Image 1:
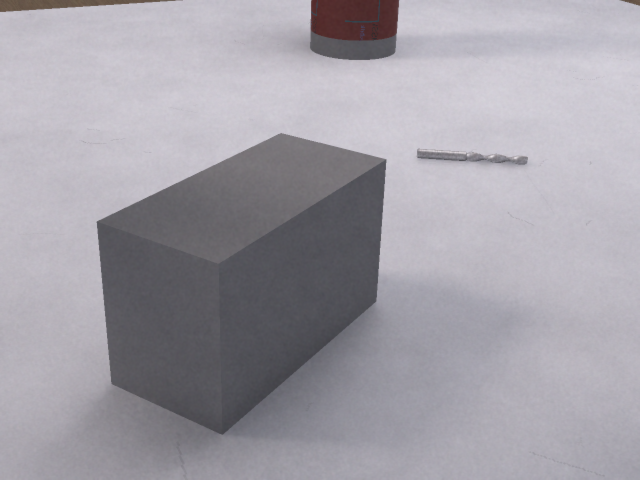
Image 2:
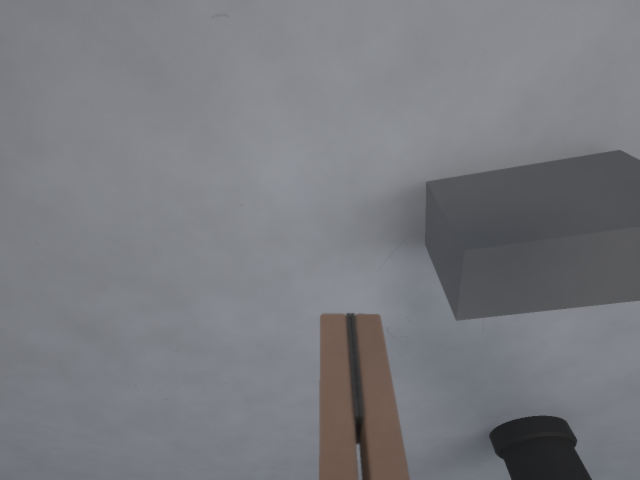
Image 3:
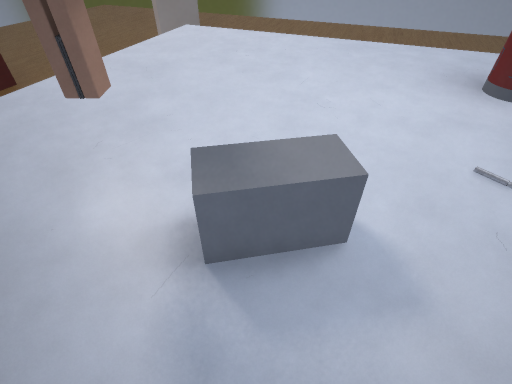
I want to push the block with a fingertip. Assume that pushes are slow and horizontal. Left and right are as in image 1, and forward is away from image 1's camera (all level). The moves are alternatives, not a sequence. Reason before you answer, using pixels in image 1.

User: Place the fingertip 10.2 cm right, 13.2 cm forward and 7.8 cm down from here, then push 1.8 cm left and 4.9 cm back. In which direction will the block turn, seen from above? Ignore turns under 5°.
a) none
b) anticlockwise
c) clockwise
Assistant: Center of mass: (255, 266)
Path: (320, 217) to (272, 272)
The line of the push goes through the center of mass.
That leaves almost no lever to turn it.
Answer: a

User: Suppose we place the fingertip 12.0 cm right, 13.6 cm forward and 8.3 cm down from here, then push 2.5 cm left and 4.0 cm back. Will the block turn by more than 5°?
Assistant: Center of mass: (255, 266)
Path: (362, 225) to (302, 268)
Looking along the push, its line passes 0.1 cm right of the center of mass.
That leaves almost no lever to turn it.
Answer: No

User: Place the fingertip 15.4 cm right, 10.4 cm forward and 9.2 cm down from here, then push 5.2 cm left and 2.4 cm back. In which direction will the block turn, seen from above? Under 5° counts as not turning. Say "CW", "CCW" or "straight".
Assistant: Center of mass: (255, 266)
Path: (447, 283) to (319, 311)
Looking along the push, its line passes 0.1 cm right of the center of mass.
The fingertip meets that side 57° from head-on, so it slides along it, and the force ends up right of the center of mass.
That turns it counterclockwise.
Answer: CCW

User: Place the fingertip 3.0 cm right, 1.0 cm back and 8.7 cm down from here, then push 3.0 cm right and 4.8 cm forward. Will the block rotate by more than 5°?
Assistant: Center of mass: (255, 266)
Path: (63, 455) to (191, 361)
The line of the push goes through the center of mass.
That leaves almost no lever to turn it.
Answer: No.
